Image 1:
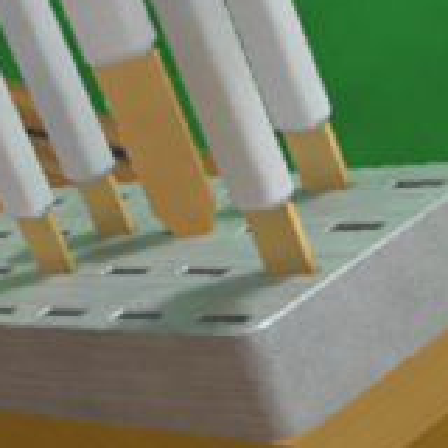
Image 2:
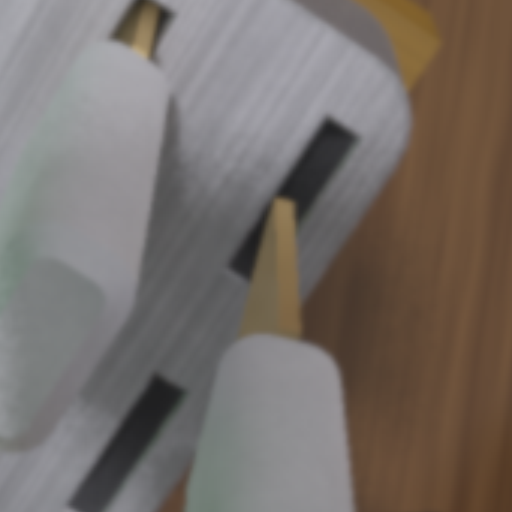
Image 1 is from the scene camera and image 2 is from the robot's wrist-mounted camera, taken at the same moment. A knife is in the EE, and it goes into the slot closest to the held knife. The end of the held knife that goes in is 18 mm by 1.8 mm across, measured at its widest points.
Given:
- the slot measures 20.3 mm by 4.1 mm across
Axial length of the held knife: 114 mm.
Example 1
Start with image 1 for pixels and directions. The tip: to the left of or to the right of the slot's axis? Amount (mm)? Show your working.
Tip at (195, 236), slot at (223, 317)
Gap along the axis ≈ 21.0 mm
Pushed straight in, it lands at (226, 311)
Its miss has a component of 4.5 px right
Scale that way ≈ 4.06 px/mm
Offset = 4.5 / 4.06 = 1.1 mm
Final answer: Right, 1.1 mm
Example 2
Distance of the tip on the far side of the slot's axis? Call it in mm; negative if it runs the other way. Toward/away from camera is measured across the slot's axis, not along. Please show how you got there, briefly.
Image 1: tip at (195, 236), slot at (223, 317)
Image 2: tip at (261, 262), slot at (291, 205)
Let g be the gap along the axis, d the offset away from image 1's camera, and s the offset to the right in image 1
s ≈ 1.1 mm
In image 1 it looks 21.0 mm out along the axis: 0.95 g + 0.31 d = 21.0
In image 2 it looks -3.4 mm across the axis (right is positive): -0.95 d - 0.32 s = -3.4
Solving: g = 21.1 mm, d = 3.2 mm
Final answer: 3.2
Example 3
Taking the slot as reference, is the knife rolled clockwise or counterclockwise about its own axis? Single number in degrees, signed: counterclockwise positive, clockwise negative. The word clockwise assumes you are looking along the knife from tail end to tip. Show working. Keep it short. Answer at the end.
Across its tip, its midline runs from (179, 239) to (212, 232)
Matched to the slot, that would run from (183, 236) to (208, 235)
So it's rolled about 19° counterclockwise
Final answer: 19
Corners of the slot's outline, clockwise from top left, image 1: (192, 320), (204, 312), (255, 314), (243, 322)
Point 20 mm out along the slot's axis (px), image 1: (194, 244)
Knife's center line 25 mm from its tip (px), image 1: (158, 142)
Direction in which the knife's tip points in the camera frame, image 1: [0.39, 0.83, 0.39]
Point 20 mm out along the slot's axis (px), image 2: (293, 257)
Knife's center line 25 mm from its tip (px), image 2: (261, 343)
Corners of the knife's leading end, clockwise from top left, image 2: (268, 216), (277, 218), (253, 308), (245, 306)
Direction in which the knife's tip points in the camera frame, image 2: [0.02, -0.47, 0.88]
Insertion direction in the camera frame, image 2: [0.02, -0.47, 0.88]
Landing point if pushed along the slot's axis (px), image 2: (260, 206)
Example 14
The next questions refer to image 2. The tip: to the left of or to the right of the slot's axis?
Left
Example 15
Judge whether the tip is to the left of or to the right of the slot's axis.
Left
